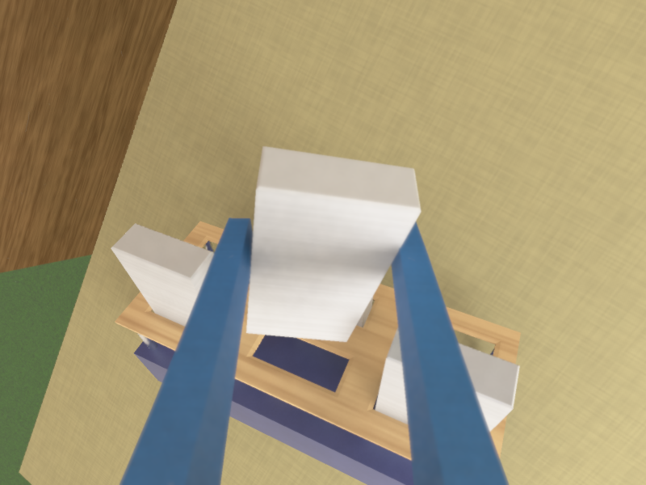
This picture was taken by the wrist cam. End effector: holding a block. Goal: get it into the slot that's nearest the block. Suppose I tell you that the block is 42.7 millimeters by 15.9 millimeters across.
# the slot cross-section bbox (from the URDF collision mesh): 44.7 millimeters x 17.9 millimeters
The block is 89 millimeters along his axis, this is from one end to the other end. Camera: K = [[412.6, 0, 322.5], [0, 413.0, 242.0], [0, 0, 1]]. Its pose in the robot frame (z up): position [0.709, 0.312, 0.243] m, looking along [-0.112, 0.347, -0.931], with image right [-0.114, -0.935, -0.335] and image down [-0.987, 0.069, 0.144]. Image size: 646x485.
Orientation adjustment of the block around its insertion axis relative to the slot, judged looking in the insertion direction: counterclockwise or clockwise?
clockwise

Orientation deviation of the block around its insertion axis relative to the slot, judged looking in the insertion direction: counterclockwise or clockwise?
counterclockwise

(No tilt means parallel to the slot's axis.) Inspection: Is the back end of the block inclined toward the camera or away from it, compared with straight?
The back end is inclined 5.5° toward the camera.

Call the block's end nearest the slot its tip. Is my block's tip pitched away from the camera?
Yes.

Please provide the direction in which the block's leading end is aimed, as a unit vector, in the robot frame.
[-0.64, 0.48, -0.60]

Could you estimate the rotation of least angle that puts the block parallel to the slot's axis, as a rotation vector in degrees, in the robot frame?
[-8, 1, 9]

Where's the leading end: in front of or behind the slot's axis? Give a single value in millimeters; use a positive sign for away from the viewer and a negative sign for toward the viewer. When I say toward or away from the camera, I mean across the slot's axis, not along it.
+2.7

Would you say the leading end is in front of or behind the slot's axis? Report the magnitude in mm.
behind, 2.7 mm

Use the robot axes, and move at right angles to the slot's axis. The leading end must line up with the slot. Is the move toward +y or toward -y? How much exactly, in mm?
+y, 0.5 mm

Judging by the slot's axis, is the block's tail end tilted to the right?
yes

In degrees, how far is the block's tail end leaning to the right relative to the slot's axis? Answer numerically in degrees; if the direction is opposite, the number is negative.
+10.9

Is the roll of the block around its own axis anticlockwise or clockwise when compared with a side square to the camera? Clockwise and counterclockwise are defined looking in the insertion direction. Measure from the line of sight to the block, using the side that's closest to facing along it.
anticlockwise

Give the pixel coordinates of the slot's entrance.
(300, 356)

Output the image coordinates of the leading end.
(298, 320)

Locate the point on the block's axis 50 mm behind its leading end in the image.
(316, 257)

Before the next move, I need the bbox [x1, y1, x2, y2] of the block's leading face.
[248, 301, 344, 341]

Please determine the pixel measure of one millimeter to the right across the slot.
2.1

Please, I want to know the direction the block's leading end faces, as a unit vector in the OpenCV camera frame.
[-0.18, 0.58, 0.80]

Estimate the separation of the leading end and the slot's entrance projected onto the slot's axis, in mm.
30.3 mm

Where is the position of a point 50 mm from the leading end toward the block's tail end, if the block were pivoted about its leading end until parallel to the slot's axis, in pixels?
(287, 249)

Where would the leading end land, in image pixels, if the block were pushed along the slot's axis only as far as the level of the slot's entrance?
(302, 350)
